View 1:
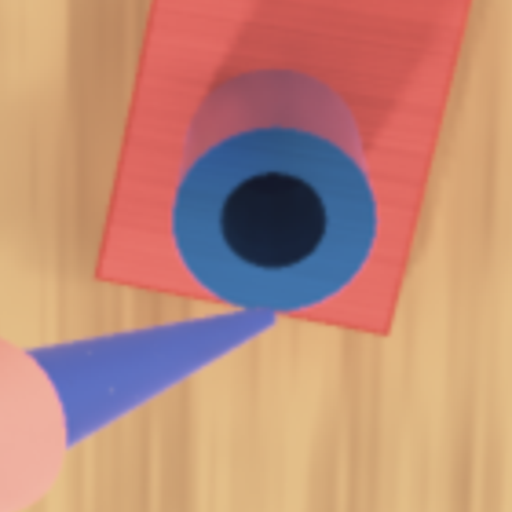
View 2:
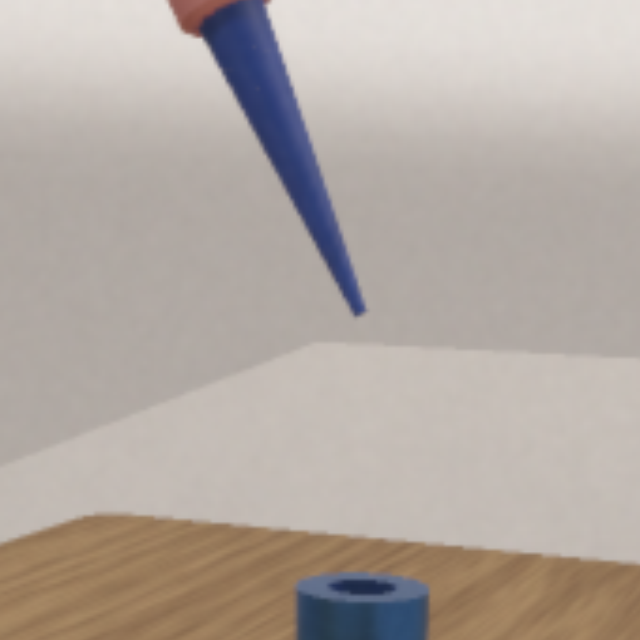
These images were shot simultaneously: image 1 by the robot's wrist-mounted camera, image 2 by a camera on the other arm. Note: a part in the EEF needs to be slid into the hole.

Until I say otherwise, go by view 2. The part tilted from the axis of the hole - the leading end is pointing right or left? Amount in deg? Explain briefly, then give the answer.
Leading end at (361, 314)
30 mm back along its center line: (269, 103)
If it were straight, that would be at (365, 78)
The difference has a component of 97.2 px left
At about 7.51 px/mm, that's 97.2 / 7.51 = 12.9 mm
Its tail end leans asin(12.9 / 30) = 25° that way, so its leading end points right
=> right, 25 degrees
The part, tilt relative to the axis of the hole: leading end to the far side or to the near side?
near side
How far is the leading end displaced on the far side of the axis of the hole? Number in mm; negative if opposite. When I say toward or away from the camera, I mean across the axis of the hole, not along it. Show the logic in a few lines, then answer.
Leading end at (361, 314), hole at (362, 587)
Gap along the axis ≈ 38.3 mm
Pushed straight in, it lands at (355, 587)
Its miss has a component of 1.1 px to the near side
Scale that way ≈ 1.49 px/mm
Offset = 1.1 / 1.49 = 0.7 mm
=> -0.7
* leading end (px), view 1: (265, 317)
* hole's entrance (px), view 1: (272, 220)
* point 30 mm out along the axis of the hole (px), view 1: (274, 285)
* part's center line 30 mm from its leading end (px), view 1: (78, 387)
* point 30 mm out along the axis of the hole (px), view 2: (367, 376)
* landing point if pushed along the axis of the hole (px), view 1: (264, 230)
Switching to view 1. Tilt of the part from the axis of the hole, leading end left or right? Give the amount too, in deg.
right, 27 degrees
